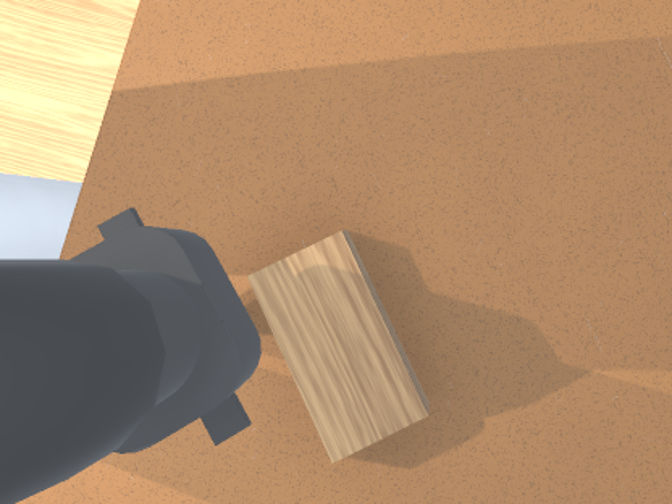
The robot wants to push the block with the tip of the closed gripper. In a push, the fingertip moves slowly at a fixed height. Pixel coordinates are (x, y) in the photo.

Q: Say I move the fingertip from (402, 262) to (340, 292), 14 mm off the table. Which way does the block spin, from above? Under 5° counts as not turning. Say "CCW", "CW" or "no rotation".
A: CCW
